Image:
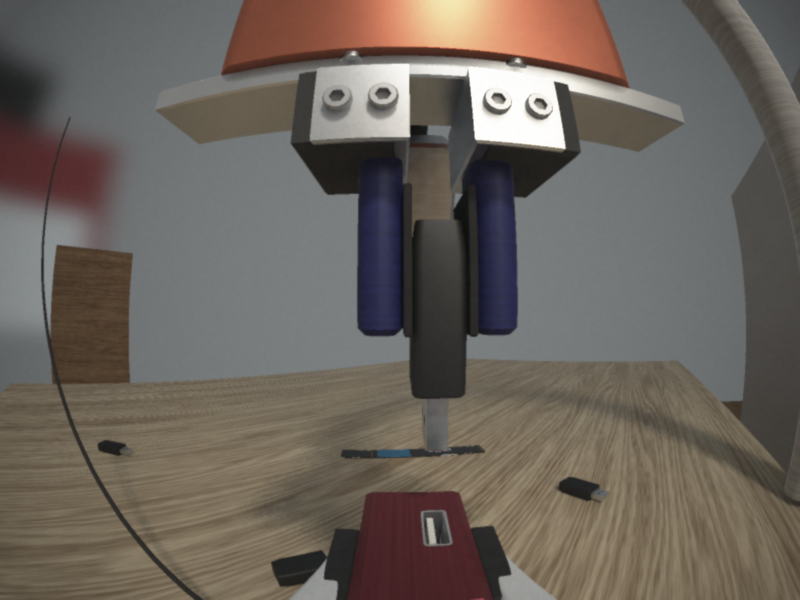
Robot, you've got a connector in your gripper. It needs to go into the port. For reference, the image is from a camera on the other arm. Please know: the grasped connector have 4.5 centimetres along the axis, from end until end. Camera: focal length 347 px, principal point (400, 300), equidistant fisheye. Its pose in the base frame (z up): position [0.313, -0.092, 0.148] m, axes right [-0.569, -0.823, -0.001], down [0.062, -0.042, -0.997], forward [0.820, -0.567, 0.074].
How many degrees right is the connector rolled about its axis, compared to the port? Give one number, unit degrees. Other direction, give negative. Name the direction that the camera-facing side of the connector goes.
0

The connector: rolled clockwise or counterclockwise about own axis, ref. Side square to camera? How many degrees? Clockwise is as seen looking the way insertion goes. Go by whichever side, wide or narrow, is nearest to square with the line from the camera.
counterclockwise, 6 deg

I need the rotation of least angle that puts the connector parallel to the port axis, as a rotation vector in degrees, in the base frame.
[0, 0, 0]

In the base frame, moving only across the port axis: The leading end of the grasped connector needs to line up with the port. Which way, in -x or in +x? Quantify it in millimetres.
-x, 6 mm

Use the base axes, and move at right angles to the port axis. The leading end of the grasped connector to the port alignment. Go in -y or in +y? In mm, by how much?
+y, 4 mm

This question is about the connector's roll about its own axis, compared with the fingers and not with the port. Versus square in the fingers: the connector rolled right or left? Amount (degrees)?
0 deg

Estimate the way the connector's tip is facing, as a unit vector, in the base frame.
[0.06, -0.04, -1.00]

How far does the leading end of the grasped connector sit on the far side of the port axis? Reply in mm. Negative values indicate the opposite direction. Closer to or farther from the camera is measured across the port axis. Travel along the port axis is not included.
+7

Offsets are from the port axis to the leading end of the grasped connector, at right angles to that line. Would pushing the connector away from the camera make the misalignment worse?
Yes

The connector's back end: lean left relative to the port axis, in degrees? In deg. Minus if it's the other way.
0

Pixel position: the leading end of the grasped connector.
(433, 439)

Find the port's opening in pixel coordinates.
(435, 527)

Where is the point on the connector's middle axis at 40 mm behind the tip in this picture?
(435, 251)

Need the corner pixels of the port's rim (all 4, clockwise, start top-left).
(422, 512), (443, 511), (450, 543), (426, 544)

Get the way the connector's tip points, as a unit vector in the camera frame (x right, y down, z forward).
[0.00, 1.00, 0.00]

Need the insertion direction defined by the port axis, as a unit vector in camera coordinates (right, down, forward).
[0.00, 1.00, 0.00]

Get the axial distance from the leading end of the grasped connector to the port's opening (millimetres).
18 mm

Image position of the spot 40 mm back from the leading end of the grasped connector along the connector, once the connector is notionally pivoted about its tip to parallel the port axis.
(435, 251)

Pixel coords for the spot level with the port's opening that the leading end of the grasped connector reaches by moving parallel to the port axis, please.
(431, 509)

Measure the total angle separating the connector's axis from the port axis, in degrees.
0 deg
